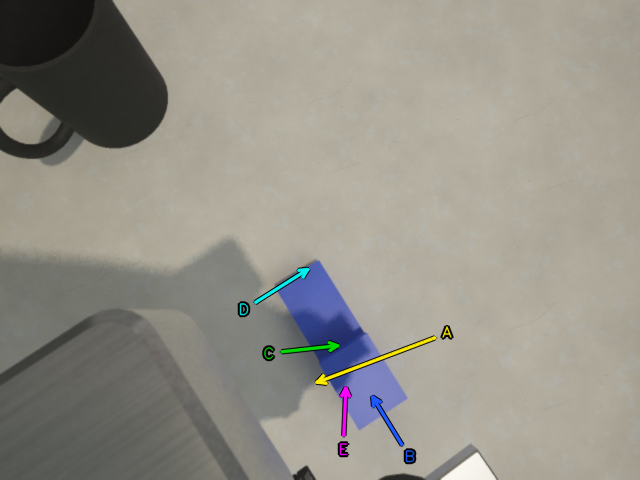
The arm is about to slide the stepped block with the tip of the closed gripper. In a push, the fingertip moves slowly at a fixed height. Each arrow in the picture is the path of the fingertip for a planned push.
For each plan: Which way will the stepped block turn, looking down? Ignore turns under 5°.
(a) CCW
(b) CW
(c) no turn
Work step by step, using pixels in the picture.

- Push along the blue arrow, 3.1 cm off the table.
Center of mass: (345, 352)
Path: (401, 444) to (372, 397)
The line of the push goes through the center of mass.
That leaves almost no lever to turn it.
Answer: c
